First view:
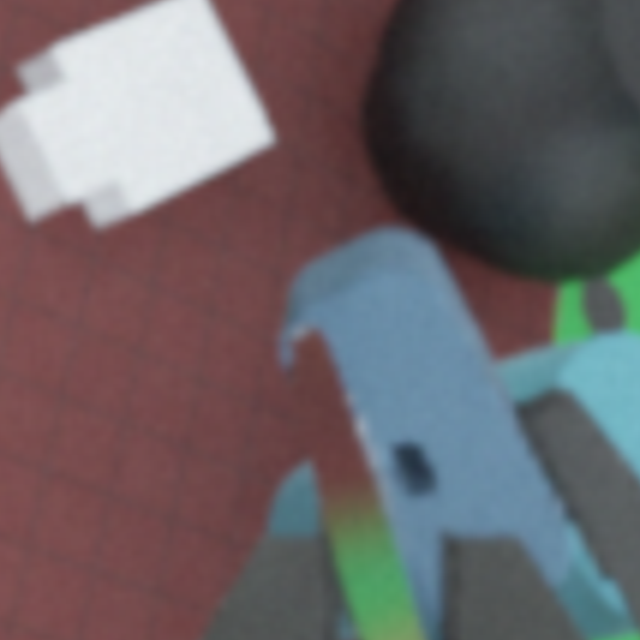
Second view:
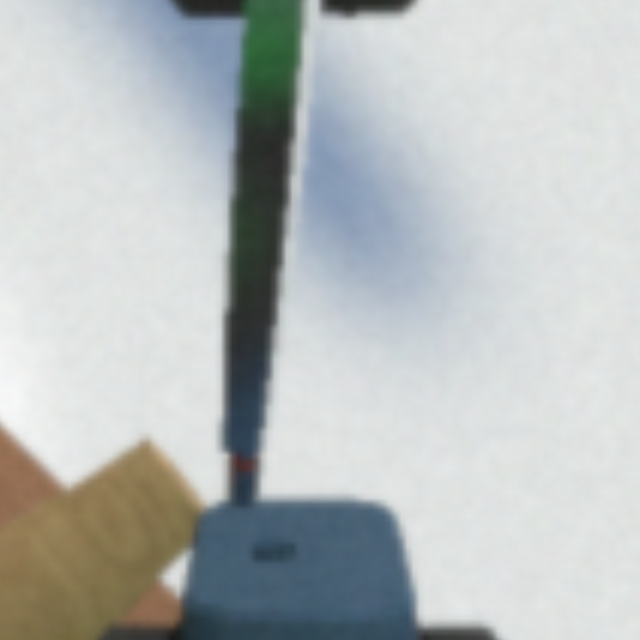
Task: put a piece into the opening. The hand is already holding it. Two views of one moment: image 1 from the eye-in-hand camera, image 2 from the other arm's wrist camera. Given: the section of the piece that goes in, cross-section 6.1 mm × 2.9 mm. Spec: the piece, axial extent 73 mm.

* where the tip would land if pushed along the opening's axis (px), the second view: (242, 506)
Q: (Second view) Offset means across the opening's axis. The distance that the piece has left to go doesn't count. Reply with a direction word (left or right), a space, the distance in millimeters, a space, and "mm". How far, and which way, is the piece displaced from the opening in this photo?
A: left 3 mm
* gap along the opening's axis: 0.1 cm
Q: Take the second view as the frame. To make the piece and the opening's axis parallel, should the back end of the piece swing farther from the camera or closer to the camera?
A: farther
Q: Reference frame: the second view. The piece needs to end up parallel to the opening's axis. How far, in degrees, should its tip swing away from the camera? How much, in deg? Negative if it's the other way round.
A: -9.6
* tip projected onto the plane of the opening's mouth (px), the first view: (314, 344)
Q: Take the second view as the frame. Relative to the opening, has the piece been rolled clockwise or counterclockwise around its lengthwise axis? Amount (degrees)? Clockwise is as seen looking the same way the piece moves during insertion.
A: clockwise, 5.7°
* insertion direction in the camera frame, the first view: [-0.03, -0.19, 0.98]
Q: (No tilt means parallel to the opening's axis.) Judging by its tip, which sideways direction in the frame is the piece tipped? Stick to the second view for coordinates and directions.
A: Left
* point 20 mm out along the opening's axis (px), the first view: (415, 543)
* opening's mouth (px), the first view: (412, 469)
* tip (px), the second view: (242, 494)
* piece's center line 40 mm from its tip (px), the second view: (277, 70)
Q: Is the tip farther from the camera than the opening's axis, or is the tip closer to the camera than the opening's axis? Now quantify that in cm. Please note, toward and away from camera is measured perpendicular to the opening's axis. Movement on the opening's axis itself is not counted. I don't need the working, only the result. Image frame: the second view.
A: farther, 1.7 cm
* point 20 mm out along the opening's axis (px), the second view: (270, 316)
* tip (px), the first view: (313, 347)
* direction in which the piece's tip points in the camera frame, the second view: [-0.08, 0.96, 0.28]
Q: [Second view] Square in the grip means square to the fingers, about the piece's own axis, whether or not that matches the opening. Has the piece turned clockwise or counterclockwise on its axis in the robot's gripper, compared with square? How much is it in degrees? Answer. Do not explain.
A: counterclockwise, 21.1°
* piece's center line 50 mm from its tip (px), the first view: (387, 591)
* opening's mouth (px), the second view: (270, 550)
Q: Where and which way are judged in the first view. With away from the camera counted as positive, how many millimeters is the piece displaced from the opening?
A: -14 mm
